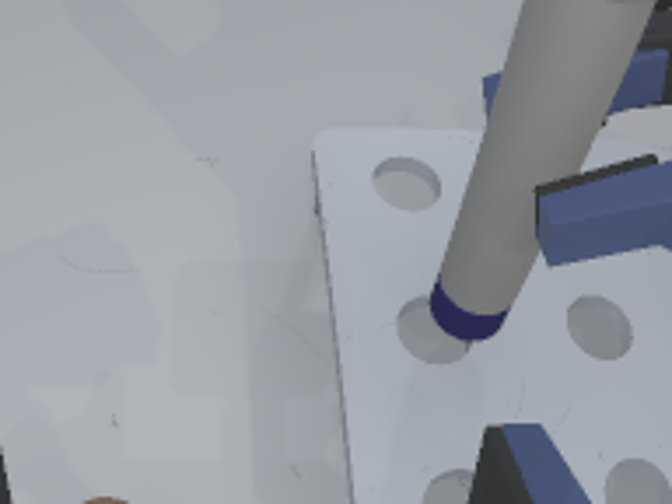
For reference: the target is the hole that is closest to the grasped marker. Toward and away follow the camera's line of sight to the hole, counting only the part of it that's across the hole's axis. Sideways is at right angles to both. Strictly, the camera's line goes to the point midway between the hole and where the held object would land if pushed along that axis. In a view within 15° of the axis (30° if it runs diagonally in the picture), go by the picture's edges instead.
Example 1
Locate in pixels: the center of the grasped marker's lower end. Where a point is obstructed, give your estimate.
(466, 309)
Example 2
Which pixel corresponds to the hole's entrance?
(435, 329)
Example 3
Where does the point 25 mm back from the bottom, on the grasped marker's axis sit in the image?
(494, 244)
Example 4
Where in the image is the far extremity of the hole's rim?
(449, 300)
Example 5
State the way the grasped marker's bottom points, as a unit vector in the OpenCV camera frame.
[0.04, 0.41, 0.91]
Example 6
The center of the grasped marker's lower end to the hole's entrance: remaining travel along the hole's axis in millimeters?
7.0 mm
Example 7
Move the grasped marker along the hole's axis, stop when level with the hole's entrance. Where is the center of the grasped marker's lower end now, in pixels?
(458, 325)
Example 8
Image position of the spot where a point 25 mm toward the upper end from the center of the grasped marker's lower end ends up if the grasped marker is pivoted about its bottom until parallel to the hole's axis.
(500, 244)
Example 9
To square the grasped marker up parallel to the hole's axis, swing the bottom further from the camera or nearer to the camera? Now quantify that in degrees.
1.8 degrees nearer
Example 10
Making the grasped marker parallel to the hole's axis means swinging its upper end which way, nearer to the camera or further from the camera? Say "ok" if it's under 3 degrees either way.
ok
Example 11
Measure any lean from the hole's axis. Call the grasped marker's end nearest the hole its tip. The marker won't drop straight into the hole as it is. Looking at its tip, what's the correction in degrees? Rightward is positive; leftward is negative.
-2.3°
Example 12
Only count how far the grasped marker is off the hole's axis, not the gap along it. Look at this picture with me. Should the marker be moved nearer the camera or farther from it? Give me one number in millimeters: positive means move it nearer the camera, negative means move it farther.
+3.9 mm
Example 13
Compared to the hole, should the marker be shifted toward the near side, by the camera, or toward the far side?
Toward the near side, 3.9 mm.
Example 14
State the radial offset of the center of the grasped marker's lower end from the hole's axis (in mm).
5.8
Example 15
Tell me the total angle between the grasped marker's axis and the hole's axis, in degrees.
2.9
